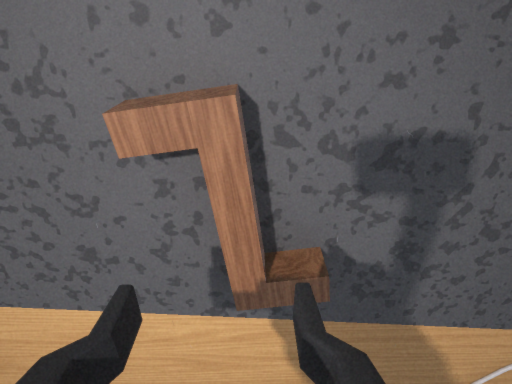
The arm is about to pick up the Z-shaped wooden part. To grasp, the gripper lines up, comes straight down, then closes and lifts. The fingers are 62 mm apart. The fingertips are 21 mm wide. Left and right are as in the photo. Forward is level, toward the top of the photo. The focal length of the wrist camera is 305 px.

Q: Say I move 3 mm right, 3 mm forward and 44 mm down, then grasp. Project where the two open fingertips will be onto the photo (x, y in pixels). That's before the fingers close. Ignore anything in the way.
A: (170, 232) and (290, 231)

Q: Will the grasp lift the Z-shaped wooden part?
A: No.
